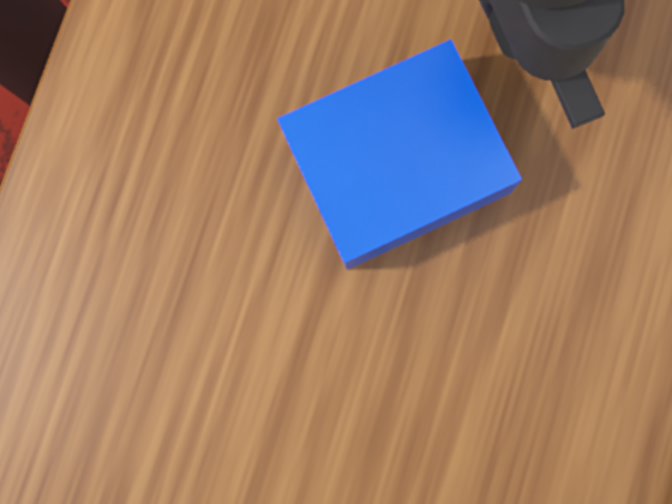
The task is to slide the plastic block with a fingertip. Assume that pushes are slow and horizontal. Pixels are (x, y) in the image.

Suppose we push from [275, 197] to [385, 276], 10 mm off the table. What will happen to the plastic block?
It slides, and turns counterclockwise by about 25° (seen from above).
